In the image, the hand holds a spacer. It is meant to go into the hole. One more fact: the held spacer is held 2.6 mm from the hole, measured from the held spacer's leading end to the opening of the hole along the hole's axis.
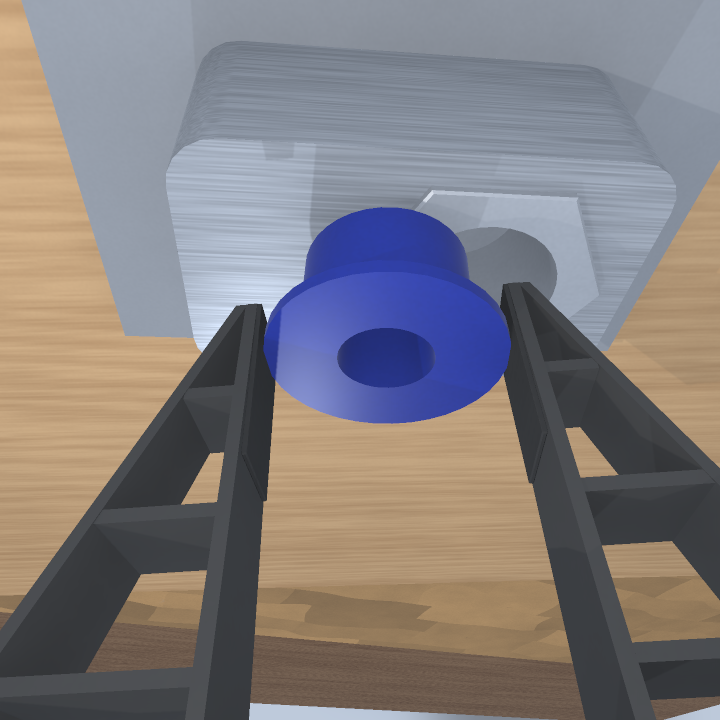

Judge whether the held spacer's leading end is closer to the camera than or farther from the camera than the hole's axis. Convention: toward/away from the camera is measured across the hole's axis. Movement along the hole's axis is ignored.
closer
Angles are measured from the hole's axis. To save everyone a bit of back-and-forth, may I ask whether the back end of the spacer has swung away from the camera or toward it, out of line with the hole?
Away
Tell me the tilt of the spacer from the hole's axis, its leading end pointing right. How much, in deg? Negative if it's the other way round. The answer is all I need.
+4
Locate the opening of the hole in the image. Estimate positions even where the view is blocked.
(477,290)
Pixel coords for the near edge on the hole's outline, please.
(471,228)
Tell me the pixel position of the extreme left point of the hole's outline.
(400,303)
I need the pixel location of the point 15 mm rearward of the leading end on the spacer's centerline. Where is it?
(386,345)
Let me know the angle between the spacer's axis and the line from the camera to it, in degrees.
45 degrees
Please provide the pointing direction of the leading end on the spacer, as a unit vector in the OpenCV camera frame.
[0.03, -0.80, 0.61]
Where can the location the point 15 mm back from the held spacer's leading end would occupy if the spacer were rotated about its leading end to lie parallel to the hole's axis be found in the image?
(392,341)
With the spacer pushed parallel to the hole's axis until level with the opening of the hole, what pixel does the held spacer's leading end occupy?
(385,261)
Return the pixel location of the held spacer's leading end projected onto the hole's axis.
(479,301)
